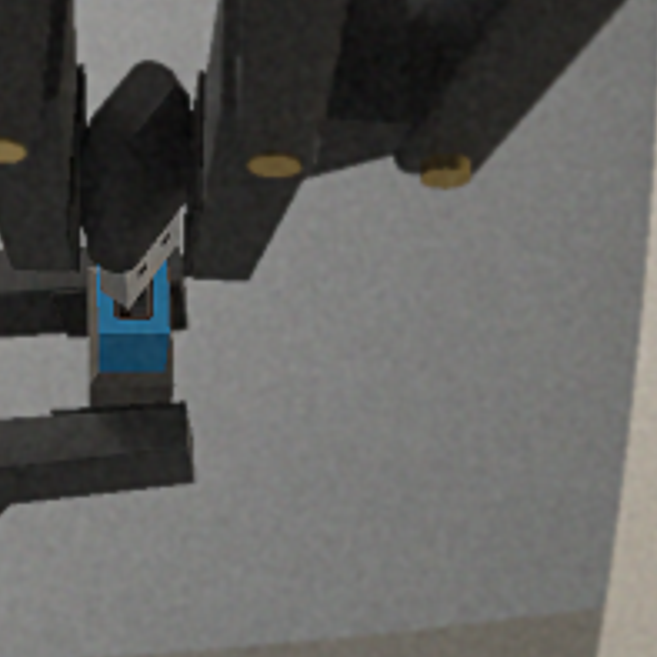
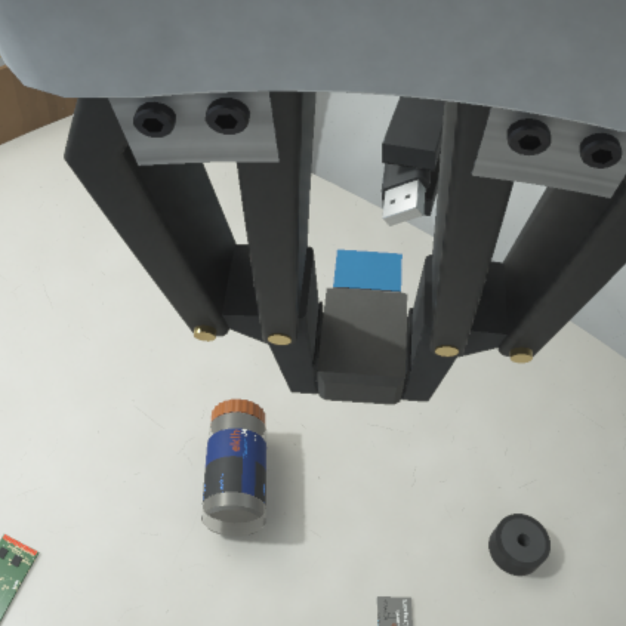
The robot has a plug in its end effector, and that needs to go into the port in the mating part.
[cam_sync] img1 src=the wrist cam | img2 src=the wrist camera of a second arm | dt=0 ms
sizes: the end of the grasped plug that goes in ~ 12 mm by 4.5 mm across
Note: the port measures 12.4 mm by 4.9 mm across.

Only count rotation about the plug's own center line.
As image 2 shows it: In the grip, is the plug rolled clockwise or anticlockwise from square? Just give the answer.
anticlockwise
